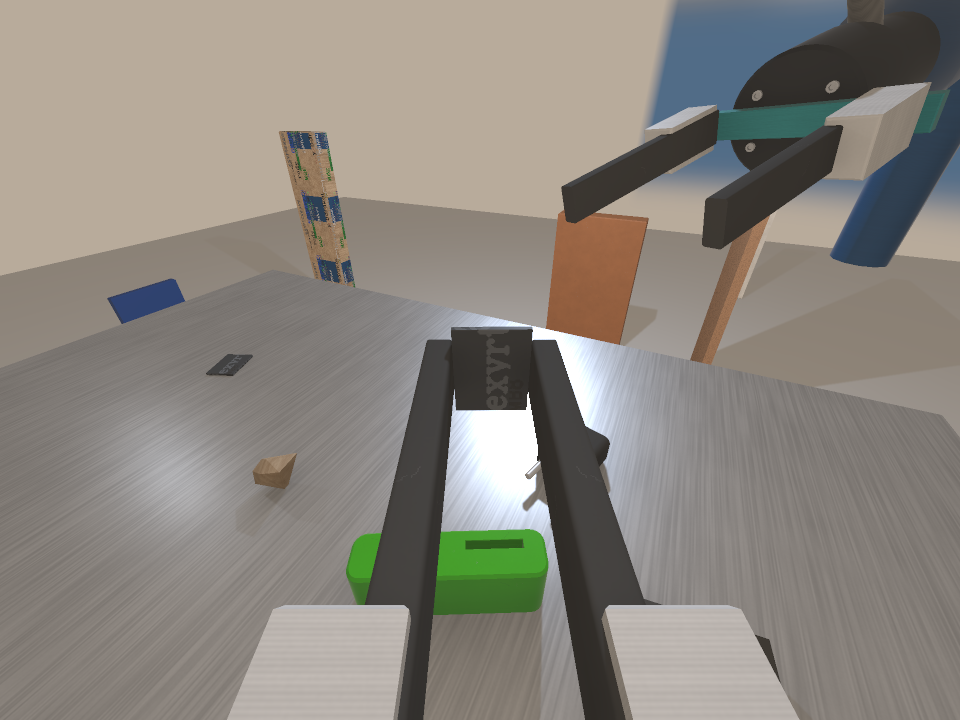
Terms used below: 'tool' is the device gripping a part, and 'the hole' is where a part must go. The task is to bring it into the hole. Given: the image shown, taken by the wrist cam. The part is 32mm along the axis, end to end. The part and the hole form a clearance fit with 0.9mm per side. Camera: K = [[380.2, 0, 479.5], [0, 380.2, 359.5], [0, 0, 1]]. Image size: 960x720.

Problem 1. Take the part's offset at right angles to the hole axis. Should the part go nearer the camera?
Yes
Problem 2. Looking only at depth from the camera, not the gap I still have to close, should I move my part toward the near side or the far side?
Toward the near side.
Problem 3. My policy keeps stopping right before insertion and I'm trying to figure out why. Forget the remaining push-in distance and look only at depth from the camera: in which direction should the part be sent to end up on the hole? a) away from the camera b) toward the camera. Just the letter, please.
b
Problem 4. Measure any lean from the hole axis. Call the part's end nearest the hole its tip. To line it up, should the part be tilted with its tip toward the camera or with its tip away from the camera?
Tilt it 2.5° with its tip toward the camera.
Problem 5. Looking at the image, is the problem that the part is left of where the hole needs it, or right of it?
It's left of it.
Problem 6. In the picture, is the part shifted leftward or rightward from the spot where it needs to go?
It's shifted leftward.
